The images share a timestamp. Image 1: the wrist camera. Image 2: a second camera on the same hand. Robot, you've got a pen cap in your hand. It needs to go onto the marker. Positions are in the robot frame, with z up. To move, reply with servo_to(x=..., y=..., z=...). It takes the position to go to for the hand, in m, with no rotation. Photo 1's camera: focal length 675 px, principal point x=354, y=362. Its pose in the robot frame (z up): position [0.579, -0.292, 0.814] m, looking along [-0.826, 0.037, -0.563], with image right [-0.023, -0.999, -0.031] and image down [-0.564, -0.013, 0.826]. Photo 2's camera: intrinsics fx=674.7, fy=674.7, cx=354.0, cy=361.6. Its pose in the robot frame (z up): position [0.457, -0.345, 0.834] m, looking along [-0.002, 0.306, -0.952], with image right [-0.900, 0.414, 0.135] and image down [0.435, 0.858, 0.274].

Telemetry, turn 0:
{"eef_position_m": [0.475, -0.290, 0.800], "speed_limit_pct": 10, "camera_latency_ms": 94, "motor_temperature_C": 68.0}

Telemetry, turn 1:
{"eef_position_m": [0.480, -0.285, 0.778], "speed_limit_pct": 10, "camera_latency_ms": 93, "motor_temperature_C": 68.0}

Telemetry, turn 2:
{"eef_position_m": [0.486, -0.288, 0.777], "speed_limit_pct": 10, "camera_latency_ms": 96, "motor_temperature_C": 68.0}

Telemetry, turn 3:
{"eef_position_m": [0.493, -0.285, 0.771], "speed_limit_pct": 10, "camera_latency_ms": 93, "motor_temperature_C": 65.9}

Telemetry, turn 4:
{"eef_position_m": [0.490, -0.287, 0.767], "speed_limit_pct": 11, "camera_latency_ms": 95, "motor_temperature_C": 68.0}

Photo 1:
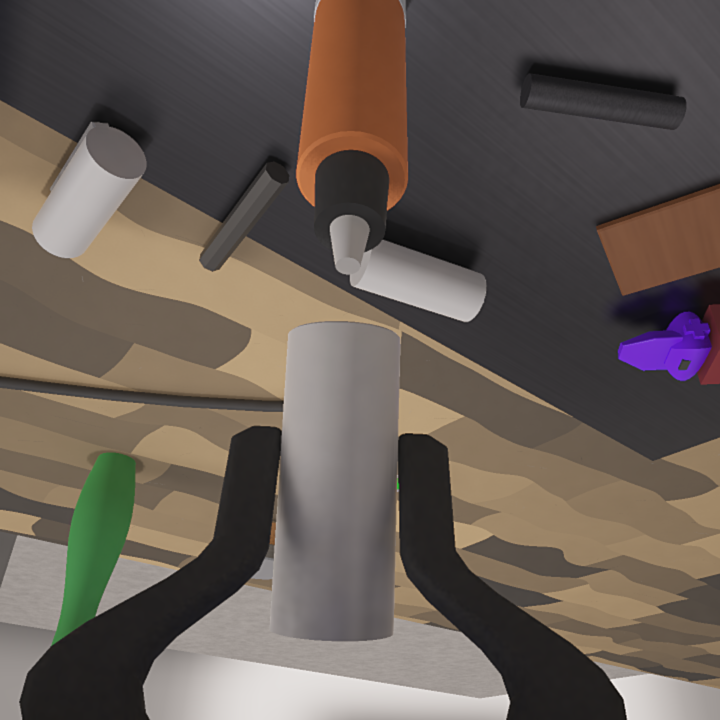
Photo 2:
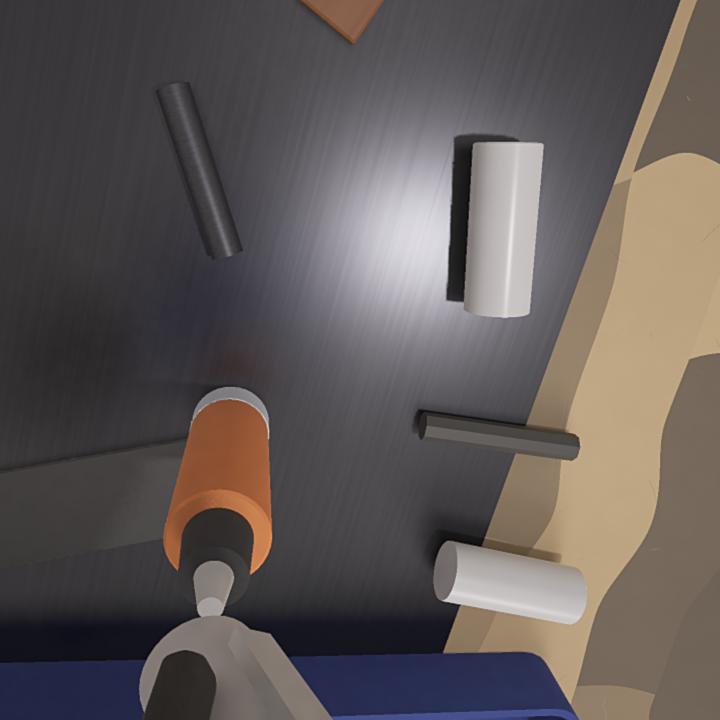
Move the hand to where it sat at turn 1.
servo_to(x=0.480, y=-0.285, z=0.778)
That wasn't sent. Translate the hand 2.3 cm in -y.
servo_to(x=0.490, y=-0.310, z=0.767)
